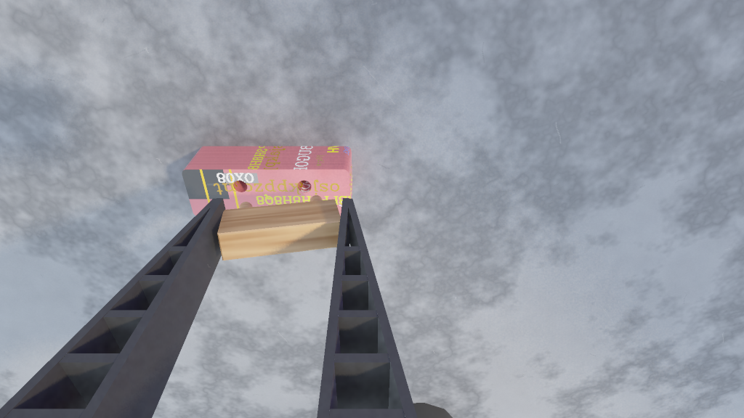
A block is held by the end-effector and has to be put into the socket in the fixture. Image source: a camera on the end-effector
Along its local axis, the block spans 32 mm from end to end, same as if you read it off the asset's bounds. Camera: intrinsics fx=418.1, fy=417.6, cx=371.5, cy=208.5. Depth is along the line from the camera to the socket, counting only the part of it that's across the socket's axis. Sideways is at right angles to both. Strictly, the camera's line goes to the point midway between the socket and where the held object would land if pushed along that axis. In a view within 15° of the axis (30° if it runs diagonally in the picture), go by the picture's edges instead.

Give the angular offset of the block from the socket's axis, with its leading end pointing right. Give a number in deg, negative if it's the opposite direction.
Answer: -7
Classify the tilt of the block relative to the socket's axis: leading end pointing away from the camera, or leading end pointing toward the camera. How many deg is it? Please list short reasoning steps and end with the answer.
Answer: Leading end at [281, 203]
30 mm back along its center line: [282, 237]
If it were straight, that would be at [266, 250]
The difference has a component of 15.3 px toward the camera
At about 2.2 px/mm, that's 15.3 / 2.2 = 7.0 mm
Its tail end leans asin(7.0 / 30) = 13° that way, so its leading end points away from the camera
So: Away, 13°
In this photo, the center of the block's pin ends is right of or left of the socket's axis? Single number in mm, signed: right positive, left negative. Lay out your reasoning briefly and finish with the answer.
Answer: Leading end at [281, 203], socket at [272, 186]
Gap along the axis ≈ 14.4 mm
Pushed straight in, it lands at [287, 185]
Its miss has a component of 14.0 px right
Scale that way ≈ 2.33 px/mm
Offset = 14.0 / 2.33 = 6.0 mm
So: 6.0
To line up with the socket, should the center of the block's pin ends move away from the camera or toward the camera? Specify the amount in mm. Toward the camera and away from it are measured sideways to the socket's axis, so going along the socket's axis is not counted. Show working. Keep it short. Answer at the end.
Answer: Leading end at [281, 203], socket at [272, 186]
Gap along the axis ≈ 14.4 mm
Pushed straight in, it lands at [287, 185]
Its miss has a component of 5.6 px toward the camera
Scale that way ≈ 1.9 px/mm
Offset = 5.6 / 1.9 = 2.9 mm
So: Away, 2.9 mm
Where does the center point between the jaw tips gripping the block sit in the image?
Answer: [285, 215]
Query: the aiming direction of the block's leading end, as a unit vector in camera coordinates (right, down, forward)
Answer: [-0.21, -0.40, 0.89]
